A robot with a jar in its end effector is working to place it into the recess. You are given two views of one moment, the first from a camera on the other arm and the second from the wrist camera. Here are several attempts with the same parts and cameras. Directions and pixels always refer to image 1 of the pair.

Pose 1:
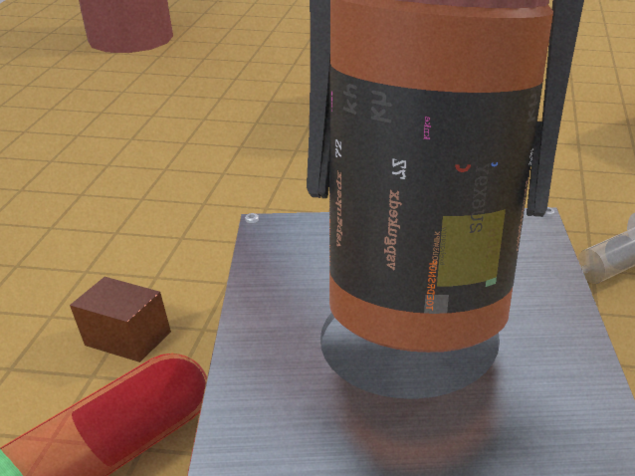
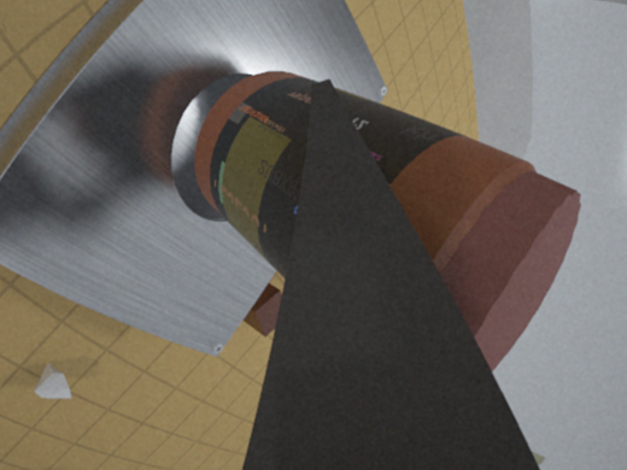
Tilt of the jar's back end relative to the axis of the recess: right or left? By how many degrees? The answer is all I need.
Right, 2.8°
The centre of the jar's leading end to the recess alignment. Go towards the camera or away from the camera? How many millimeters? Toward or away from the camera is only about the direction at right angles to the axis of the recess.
Away, 3.9 mm
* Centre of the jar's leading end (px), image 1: [419, 309]
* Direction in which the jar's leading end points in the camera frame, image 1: [-0.07, 0.85, 0.52]

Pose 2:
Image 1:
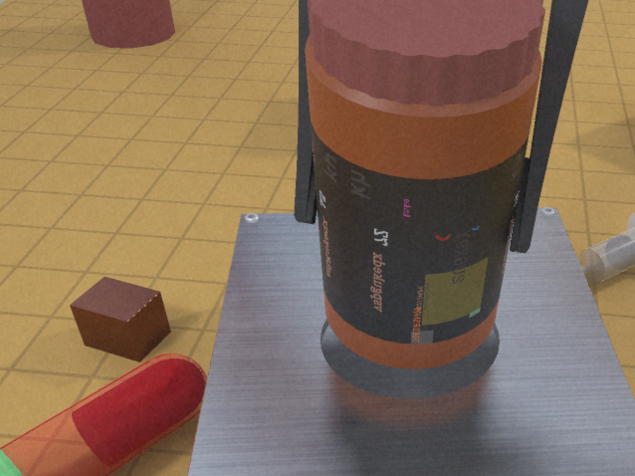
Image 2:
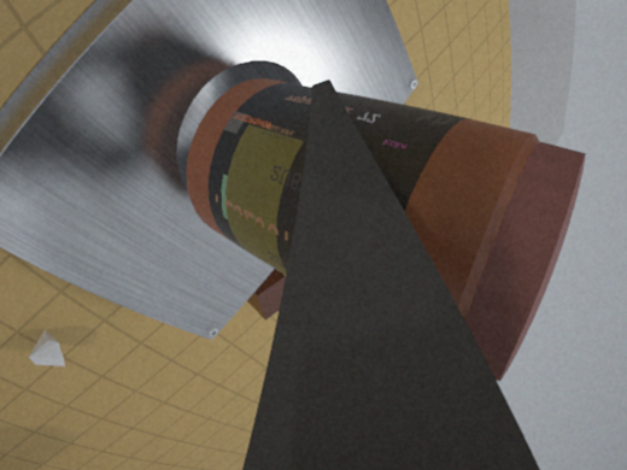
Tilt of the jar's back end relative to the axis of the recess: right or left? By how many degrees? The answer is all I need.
Right, 1.6°
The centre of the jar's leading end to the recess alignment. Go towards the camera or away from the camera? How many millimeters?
Towards, 6.2 mm
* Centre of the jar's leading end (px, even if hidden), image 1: [410, 306]
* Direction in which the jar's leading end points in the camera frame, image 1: [-0.05, 0.64, 0.77]

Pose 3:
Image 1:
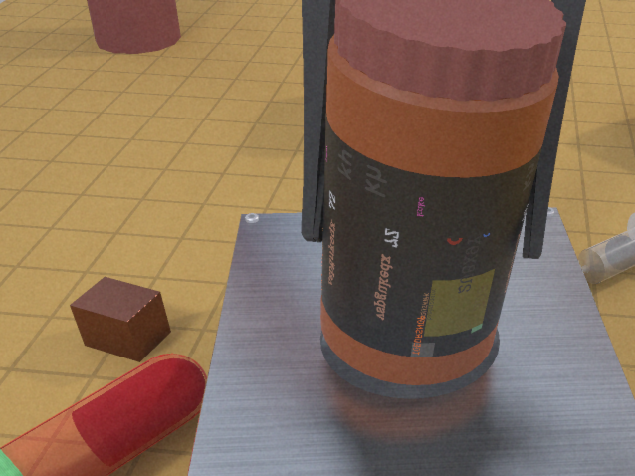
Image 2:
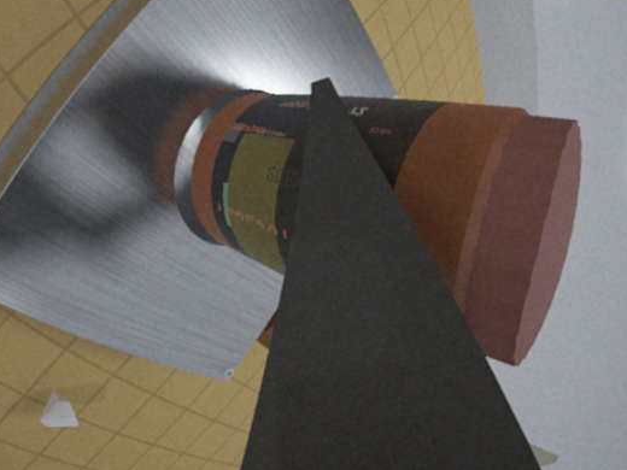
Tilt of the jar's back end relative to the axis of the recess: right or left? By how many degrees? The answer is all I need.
Right, 5.5°
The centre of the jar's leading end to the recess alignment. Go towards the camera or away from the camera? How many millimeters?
Away, 1.3 mm
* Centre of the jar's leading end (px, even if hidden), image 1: [407, 326]
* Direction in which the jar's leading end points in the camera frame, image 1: [-0.12, 0.71, 0.69]

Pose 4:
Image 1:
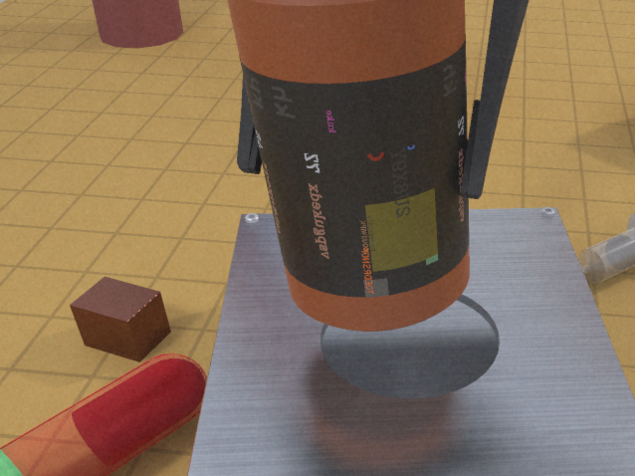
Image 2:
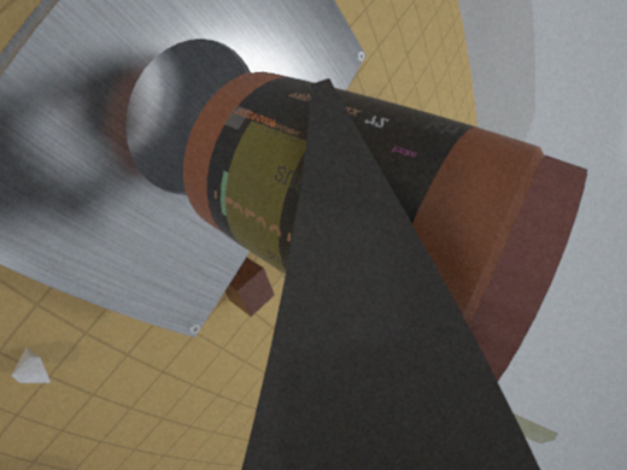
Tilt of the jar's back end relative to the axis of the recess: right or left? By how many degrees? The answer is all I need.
Left, 4.4°
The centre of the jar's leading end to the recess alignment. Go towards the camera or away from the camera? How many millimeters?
Towards, 2.0 mm
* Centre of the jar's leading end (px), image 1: [379, 278]
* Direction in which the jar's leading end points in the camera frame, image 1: [0.05, 0.76, 0.65]

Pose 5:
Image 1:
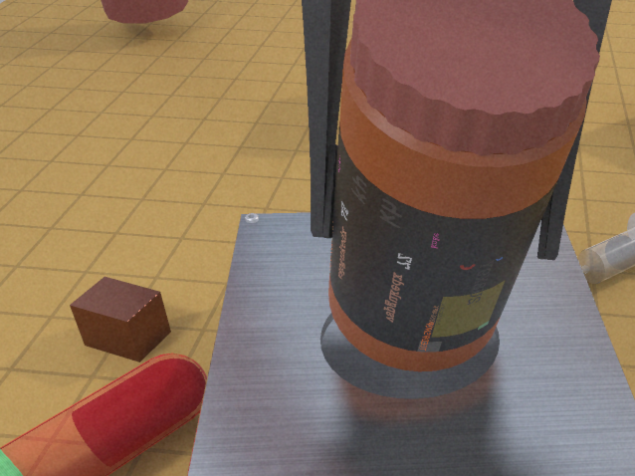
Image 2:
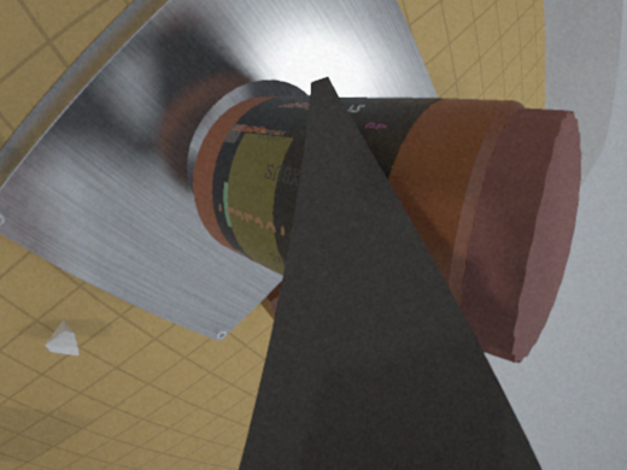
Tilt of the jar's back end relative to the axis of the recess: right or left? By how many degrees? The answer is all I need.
Right, 7.3°
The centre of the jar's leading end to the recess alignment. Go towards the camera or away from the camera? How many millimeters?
Towards, 7.0 mm
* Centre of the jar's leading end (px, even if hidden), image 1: [414, 300]
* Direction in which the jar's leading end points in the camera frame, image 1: [-0.15, 0.51, 0.85]

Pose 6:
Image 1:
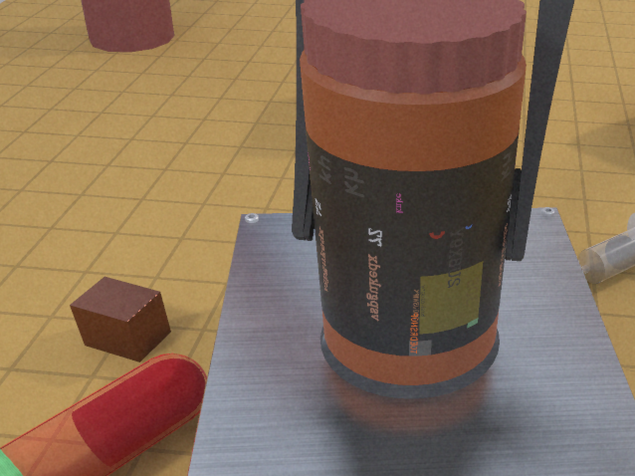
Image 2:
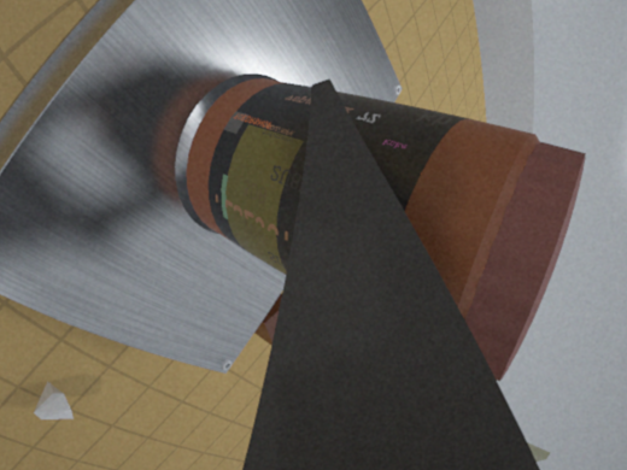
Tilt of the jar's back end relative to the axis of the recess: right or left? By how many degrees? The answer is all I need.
0.0°
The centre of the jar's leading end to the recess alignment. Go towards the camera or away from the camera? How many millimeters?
0.0 mm
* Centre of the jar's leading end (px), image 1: [410, 329]
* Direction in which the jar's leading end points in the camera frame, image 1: [-0.02, 0.75, 0.67]
